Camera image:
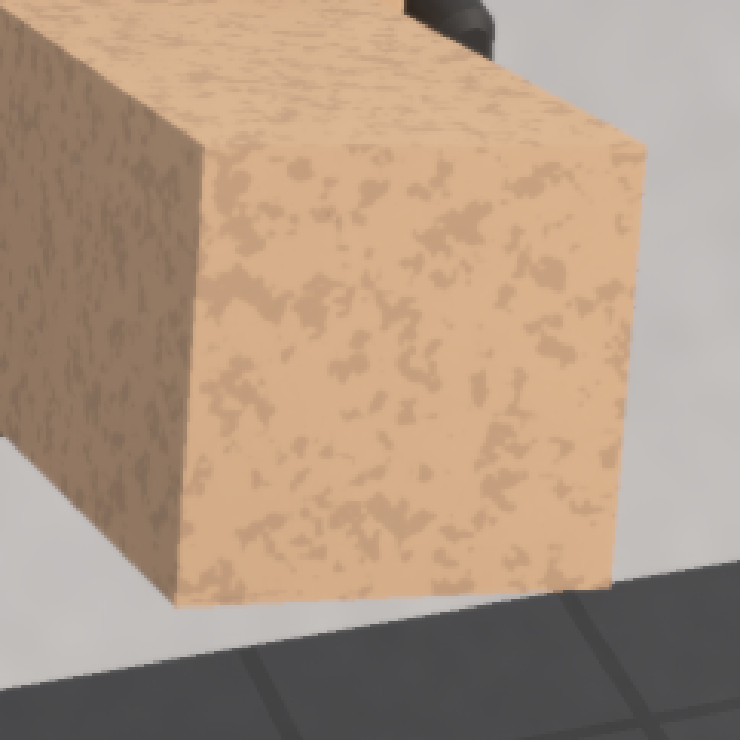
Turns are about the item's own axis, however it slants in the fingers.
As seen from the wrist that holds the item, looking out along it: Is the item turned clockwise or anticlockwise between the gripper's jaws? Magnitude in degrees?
15° anticlockwise

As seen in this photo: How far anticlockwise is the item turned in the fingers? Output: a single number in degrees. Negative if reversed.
-15
